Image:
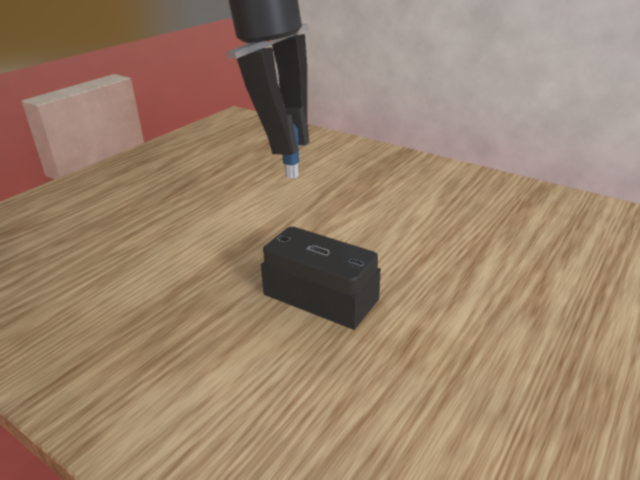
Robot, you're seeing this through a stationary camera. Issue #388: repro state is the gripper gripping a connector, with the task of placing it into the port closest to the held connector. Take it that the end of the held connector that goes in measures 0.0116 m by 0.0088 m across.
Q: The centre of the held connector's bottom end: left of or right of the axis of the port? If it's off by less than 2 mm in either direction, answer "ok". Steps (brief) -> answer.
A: Tip at (291, 176), port at (283, 238)
Gap along the axis ≈ 70.2 mm
Pushed straight in, it lands at (294, 234)
Its miss has a component of 11.2 px right
Scale that way ≈ 0.92 px/mm
Offset = 11.2 / 0.92 = 12.2 mm
Answer: Right
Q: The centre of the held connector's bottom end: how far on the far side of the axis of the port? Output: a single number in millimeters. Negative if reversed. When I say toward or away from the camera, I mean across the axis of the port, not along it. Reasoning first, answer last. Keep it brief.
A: Tip at (291, 176), port at (283, 238)
Gap along the axis ≈ 70.2 mm
Pushed straight in, it lands at (294, 234)
Its miss has a component of 3.4 px farther from the camera
Scale that way ≈ 0.49 px/mm
Offset = 3.4 / 0.49 = 6.9 mm
Answer: 6.9
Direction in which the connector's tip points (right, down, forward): [0.02, 0.88, 0.47]
